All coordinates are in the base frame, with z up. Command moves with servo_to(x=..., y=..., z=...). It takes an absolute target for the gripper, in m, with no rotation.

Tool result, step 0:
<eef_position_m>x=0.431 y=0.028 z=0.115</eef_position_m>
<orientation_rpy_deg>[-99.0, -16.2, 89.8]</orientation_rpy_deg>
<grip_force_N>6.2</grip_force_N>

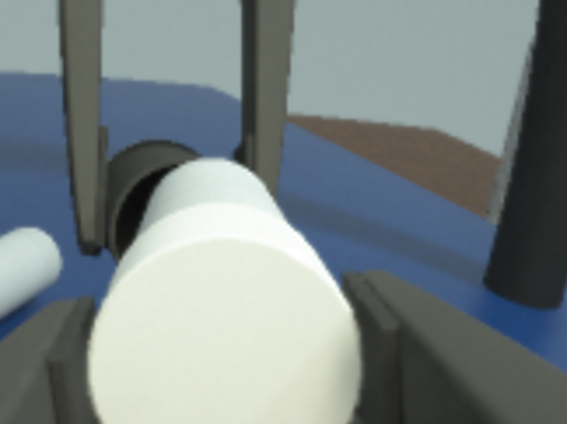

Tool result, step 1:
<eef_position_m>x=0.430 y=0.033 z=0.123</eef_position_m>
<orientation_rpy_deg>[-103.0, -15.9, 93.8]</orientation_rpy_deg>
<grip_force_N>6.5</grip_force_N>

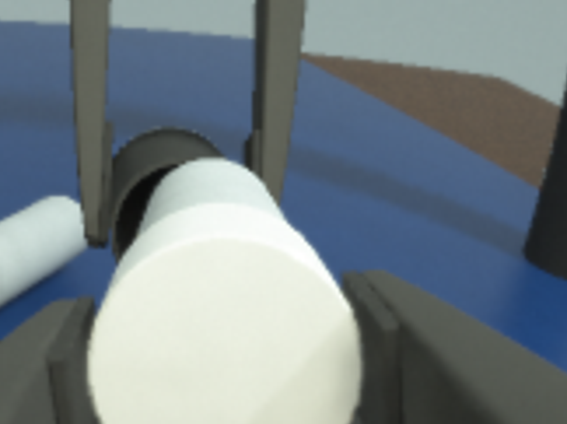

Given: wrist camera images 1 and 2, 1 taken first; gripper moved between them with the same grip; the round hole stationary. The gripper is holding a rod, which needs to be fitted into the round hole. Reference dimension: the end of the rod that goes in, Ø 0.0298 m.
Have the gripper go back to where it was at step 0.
servo_to(x=0.431, y=0.028, z=0.115)
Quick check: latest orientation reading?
[-103.0, -15.9, 93.8]
